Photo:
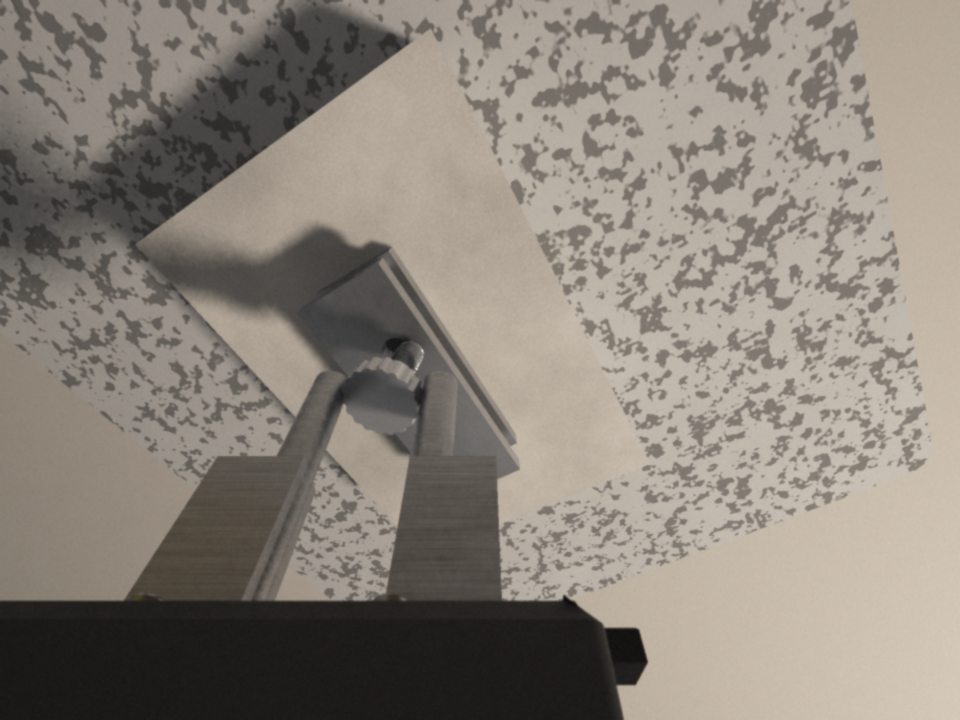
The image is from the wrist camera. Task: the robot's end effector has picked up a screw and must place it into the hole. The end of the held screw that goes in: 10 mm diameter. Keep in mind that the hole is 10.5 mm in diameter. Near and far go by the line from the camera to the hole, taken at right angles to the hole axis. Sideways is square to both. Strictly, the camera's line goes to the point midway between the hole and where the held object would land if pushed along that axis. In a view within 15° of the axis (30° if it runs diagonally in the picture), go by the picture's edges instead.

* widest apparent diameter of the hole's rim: 29 px
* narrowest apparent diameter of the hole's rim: 25 px
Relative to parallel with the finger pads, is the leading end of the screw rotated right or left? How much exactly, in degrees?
right, 8.9°
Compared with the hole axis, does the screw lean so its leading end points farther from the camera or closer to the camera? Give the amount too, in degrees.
closer, 4.4°
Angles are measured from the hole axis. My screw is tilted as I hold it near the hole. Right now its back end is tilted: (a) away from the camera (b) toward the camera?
a
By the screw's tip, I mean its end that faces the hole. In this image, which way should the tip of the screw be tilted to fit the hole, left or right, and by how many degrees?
Left, 7.9 degrees
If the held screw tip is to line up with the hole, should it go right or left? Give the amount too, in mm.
left, 5 mm
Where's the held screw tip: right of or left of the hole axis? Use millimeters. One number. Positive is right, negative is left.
5
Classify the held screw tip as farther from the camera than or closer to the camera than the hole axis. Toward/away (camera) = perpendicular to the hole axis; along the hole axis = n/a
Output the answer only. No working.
closer
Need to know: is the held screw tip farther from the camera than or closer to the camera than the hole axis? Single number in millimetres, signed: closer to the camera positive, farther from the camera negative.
3
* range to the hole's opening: 16.4 cm
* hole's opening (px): (396, 350)
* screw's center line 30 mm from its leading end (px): (382, 398)
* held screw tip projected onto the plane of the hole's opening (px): (412, 349)
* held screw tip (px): (411, 352)
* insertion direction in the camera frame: [0.00, -0.46, 0.89]
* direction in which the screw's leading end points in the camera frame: [0.16, -0.47, 0.87]
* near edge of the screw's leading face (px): (414, 342)
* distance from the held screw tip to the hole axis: 6 mm
